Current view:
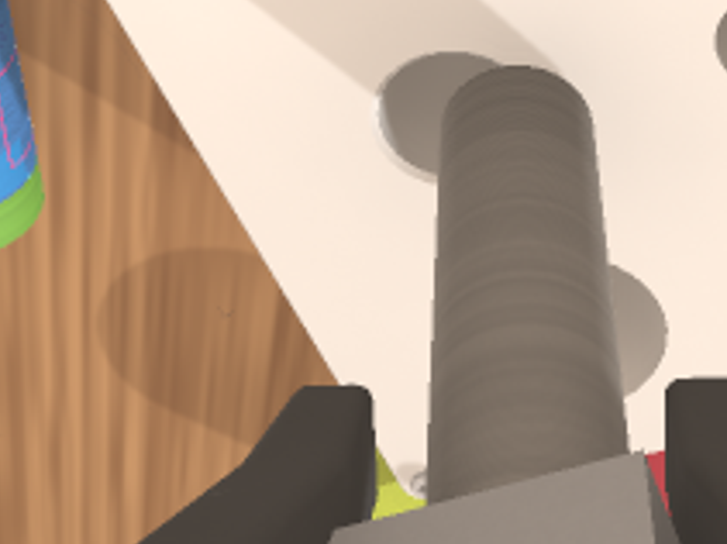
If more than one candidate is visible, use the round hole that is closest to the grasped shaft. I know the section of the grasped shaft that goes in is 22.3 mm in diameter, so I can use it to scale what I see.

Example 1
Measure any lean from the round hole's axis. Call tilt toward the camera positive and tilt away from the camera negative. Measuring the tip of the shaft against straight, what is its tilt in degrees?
-6°
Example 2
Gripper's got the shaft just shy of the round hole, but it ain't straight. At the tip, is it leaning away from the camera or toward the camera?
Away
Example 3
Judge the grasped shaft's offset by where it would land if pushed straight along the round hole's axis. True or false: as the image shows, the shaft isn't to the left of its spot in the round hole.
True
